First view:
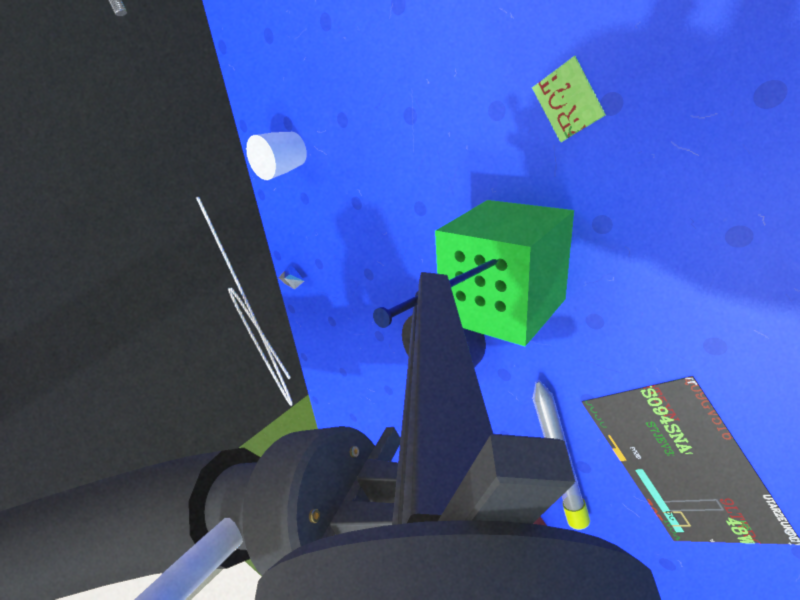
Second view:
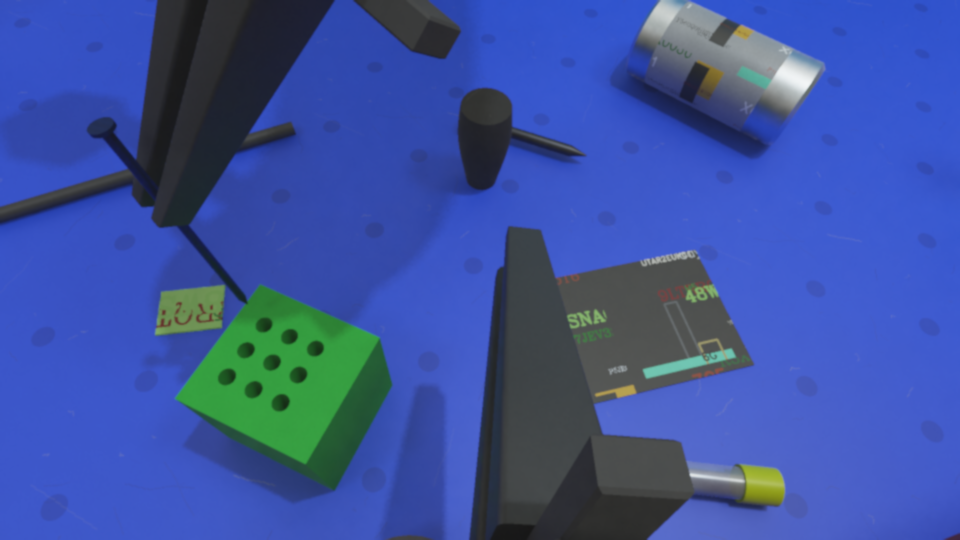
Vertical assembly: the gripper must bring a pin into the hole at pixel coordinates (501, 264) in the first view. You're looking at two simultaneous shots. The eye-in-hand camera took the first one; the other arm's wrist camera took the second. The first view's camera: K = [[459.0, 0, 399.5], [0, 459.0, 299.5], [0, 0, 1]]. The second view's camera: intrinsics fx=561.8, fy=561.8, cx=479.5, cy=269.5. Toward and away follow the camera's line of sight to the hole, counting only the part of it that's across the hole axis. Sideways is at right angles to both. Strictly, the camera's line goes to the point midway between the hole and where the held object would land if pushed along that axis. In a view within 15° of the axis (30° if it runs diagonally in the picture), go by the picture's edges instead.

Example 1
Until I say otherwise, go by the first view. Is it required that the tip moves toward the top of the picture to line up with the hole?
No
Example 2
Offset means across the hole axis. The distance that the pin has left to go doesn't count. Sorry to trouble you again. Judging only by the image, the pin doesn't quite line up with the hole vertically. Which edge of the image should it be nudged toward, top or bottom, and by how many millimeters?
Bottom, 2.1 mm
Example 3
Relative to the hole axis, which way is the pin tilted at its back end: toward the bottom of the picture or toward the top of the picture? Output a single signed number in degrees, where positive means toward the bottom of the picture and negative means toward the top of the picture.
-6
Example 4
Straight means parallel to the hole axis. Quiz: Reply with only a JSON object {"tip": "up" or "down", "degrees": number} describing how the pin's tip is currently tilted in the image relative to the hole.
{"tip": "down", "degrees": 6}
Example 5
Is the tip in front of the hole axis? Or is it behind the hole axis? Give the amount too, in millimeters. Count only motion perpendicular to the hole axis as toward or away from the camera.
4.9 mm in front
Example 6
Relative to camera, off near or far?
Near
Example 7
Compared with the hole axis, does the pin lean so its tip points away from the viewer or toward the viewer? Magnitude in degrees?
8 degrees away
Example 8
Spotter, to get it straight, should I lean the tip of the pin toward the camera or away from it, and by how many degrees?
Toward the camera, 8°
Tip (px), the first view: (497, 259)
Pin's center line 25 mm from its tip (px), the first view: (463, 276)
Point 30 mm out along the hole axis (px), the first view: (459, 298)
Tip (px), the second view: (247, 303)
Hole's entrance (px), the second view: (264, 324)
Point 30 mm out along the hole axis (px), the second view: (230, 276)
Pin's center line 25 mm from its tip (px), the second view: (205, 253)
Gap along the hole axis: 6.5 mm
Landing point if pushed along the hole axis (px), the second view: (253, 313)
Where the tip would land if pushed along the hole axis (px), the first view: (506, 253)
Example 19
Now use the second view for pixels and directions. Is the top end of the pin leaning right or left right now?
Left
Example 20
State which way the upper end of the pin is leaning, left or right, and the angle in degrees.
Left, 3 degrees
